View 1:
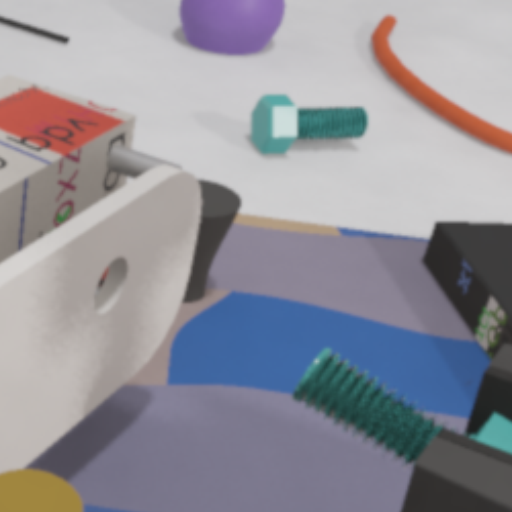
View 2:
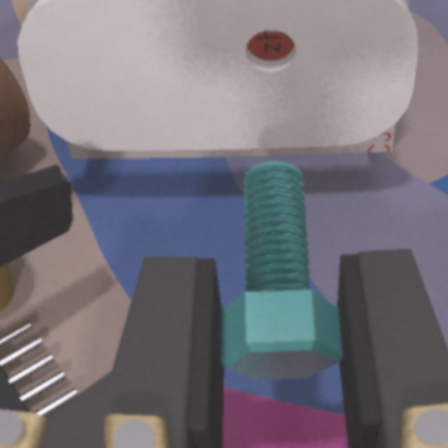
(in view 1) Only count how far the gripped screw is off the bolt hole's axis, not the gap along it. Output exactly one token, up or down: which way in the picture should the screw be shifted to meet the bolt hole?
up

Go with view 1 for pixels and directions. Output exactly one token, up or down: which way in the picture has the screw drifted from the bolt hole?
down

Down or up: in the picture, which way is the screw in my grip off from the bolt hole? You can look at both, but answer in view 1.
down

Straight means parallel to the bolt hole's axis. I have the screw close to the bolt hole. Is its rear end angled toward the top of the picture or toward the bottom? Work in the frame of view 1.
Bottom

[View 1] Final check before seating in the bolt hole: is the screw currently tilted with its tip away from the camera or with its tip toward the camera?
It is tilted with its tip 7° toward the camera.
